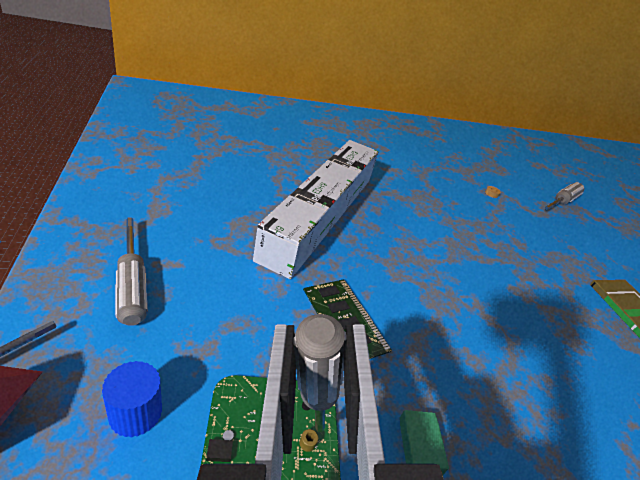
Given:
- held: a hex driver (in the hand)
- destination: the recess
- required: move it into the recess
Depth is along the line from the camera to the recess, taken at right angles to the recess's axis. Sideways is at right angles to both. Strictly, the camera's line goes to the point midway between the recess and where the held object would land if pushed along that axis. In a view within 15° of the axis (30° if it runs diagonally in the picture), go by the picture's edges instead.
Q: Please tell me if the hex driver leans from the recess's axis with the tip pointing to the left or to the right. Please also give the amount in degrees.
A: 7° right
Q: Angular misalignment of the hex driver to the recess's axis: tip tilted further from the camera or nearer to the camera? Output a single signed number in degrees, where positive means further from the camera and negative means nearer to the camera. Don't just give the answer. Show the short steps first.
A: If it were straight, the hex driver would be seen about 29° from end-on
It's seen about 17° from end-on
Its top leans 29 - 17 = 12° nearer to the camera, so its tip points further from the camera
Answer: +12
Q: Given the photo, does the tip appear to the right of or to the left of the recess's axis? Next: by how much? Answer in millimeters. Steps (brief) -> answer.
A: Tip at (320, 427), recess at (310, 437)
Gap along the axis ≈ 10.5 mm
Pushed straight in, it lands at (315, 438)
Its miss has a component of 5.6 px to the right
Scale that way ≈ 2.15 px/mm
Offset = 5.6 / 2.15 = 2.6 mm
Answer: 2.6 mm right
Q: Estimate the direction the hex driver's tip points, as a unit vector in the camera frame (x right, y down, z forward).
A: [0.00, 0.66, 0.75]
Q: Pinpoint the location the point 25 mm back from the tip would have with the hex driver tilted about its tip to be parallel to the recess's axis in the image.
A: (332, 399)
